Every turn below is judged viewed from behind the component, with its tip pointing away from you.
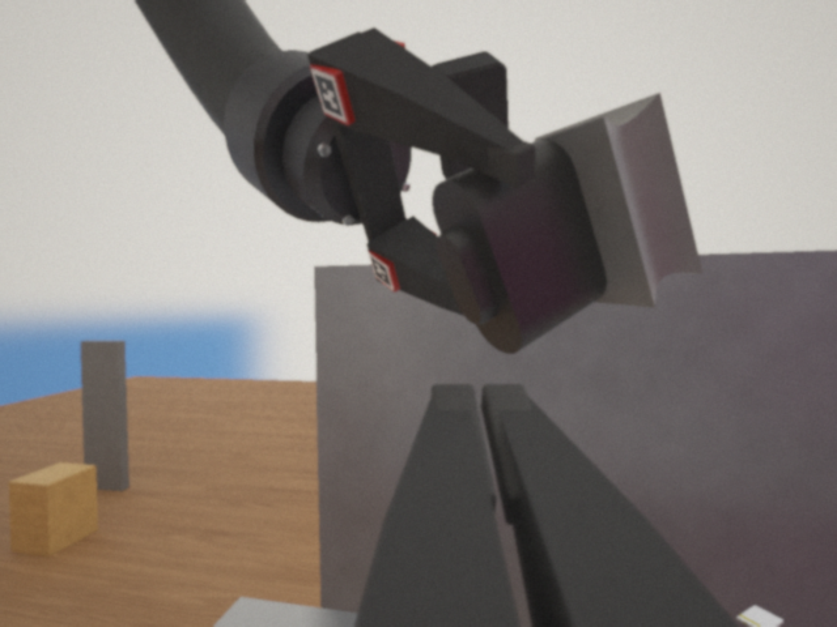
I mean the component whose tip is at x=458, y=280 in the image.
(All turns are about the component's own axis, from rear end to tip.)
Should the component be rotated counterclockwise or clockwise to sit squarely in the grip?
counterclockwise

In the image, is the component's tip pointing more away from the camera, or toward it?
toward
